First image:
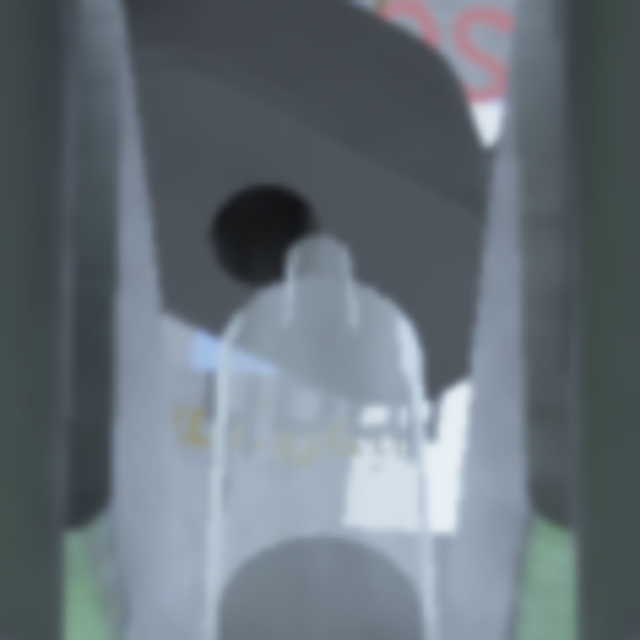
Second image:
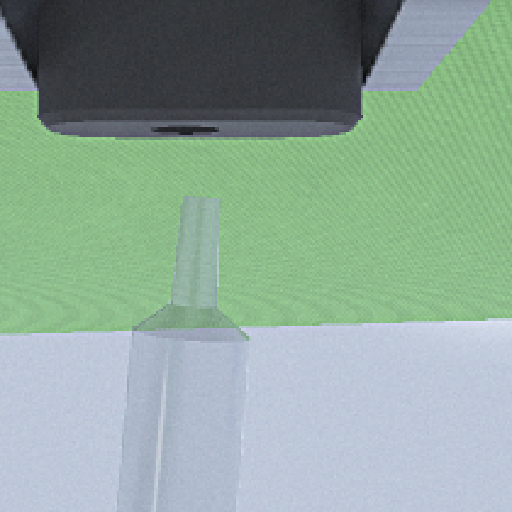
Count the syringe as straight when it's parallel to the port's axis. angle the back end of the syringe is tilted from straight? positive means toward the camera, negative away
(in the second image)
-4°
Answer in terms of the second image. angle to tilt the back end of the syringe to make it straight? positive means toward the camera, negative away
+4°
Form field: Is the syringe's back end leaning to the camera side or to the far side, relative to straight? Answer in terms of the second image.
The back end leans 4° to the far side.
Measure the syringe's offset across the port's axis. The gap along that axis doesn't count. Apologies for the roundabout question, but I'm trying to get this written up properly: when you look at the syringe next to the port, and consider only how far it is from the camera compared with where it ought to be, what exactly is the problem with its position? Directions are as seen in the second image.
It's too close to the camera
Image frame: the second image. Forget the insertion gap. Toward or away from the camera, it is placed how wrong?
Too much toward the camera
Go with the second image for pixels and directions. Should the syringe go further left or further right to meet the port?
left
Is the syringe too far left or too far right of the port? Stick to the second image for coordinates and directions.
right
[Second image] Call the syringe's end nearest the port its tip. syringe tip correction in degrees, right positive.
-5
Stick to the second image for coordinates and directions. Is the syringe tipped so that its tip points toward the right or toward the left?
Its tip points toward the right.
